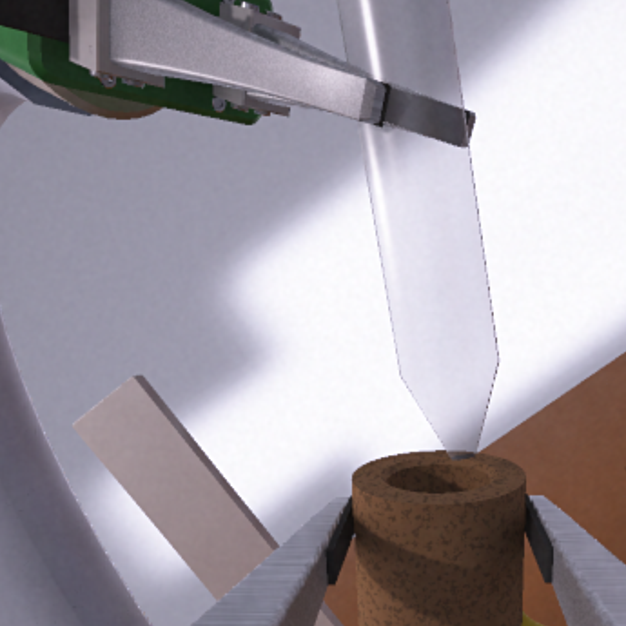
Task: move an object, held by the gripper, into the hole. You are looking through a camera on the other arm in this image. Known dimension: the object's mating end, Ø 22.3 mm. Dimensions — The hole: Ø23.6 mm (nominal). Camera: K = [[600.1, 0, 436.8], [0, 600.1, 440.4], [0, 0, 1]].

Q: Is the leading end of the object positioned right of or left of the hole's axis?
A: Right

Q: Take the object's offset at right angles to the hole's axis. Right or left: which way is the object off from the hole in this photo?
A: It's off to the right.

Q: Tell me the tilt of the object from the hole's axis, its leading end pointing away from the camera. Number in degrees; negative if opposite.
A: -5

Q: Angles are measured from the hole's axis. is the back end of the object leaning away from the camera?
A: yes

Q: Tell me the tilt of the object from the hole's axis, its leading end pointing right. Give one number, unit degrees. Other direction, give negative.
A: 9

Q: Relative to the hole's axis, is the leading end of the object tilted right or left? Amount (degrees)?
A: Right, 9°

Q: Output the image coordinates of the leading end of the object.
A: (463, 456)

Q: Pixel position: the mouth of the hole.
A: (438, 473)

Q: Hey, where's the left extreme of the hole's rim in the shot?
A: (387, 473)

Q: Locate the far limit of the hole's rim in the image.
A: (439, 459)

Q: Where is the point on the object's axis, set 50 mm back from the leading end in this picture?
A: (428, 228)

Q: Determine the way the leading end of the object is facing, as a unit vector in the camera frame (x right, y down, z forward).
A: [0.16, 0.97, 0.16]

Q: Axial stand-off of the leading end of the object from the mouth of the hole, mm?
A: 4.1 mm

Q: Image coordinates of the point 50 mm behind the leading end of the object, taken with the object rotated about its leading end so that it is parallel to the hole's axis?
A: (463, 222)

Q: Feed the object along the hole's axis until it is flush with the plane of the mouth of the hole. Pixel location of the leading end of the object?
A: (463, 474)

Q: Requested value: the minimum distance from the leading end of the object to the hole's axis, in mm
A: 5.6 mm
